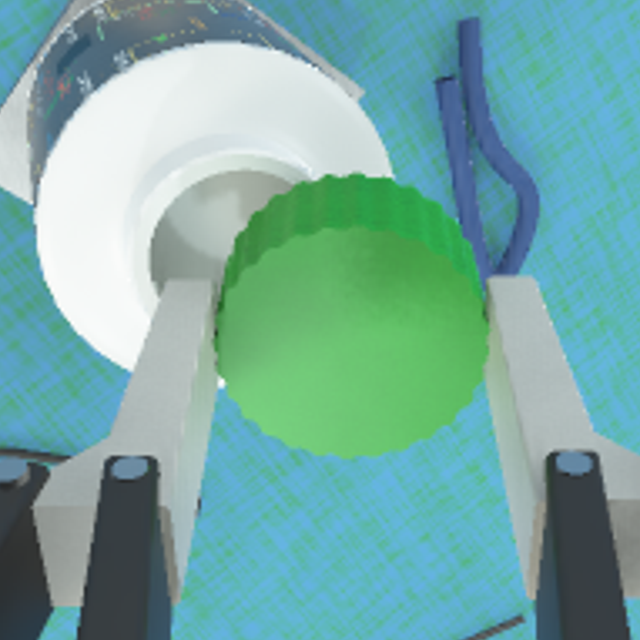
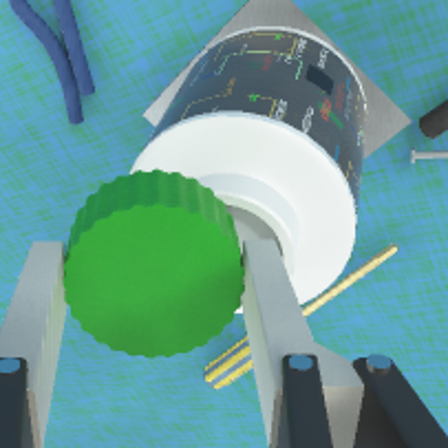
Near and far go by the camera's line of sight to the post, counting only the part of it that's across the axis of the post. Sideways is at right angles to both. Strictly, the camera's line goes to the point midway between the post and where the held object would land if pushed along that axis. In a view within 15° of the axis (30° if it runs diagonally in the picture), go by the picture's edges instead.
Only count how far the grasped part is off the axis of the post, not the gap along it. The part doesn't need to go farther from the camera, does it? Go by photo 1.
No, it doesn't.
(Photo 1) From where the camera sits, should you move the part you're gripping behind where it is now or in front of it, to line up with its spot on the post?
In front
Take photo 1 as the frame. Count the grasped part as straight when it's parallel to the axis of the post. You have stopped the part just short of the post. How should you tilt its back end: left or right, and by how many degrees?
Right, 17°
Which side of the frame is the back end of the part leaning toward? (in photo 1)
Left
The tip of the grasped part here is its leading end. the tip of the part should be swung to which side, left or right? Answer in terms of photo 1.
left
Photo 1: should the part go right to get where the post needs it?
no
